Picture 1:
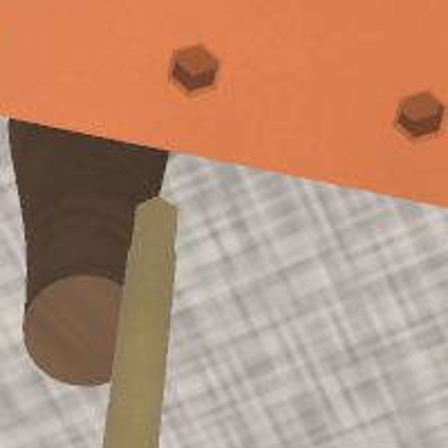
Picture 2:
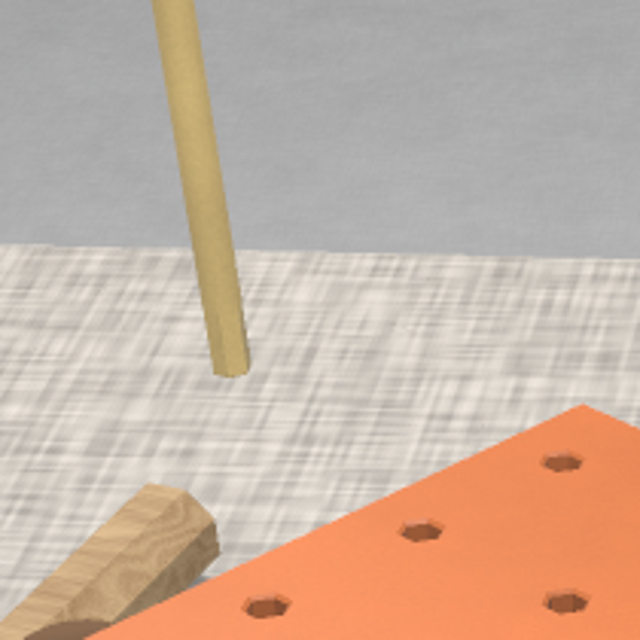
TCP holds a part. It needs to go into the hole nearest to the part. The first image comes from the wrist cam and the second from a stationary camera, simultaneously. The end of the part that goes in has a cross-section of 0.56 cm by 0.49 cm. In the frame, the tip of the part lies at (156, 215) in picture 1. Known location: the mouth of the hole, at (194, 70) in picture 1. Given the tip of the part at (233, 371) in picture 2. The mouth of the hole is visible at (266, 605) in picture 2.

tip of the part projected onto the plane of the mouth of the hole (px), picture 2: (249, 587)
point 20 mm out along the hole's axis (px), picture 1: (187, 124)
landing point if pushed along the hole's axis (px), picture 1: (174, 108)
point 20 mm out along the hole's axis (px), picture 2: (258, 487)
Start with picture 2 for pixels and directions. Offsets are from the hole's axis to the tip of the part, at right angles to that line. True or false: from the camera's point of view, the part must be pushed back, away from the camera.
False
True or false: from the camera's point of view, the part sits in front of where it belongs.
False
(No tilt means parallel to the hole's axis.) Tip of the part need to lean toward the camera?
No
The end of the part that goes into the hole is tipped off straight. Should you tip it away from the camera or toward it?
away
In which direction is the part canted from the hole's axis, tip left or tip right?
right
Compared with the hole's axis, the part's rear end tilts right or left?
left
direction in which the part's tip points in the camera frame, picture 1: [0.08, -0.58, 0.81]
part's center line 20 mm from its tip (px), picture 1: (146, 302)
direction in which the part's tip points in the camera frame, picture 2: [0.03, 0.89, 0.45]
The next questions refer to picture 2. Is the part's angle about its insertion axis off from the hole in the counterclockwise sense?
Yes.
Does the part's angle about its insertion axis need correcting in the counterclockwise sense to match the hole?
No.
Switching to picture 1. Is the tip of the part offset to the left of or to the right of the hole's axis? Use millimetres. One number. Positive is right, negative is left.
-2.0
